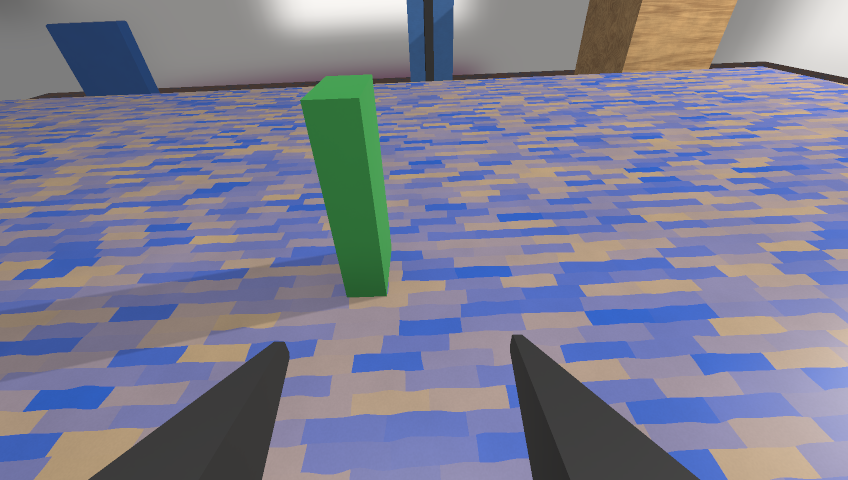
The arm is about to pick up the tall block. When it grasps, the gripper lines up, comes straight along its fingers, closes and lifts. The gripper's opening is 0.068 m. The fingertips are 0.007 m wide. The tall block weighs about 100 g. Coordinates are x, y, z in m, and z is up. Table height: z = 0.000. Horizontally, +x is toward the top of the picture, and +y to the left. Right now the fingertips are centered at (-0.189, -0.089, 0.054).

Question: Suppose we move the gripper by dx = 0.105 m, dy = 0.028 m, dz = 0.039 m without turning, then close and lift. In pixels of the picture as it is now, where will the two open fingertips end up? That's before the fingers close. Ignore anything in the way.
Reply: (277, 116) and (417, 111)

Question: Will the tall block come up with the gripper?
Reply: Yes.
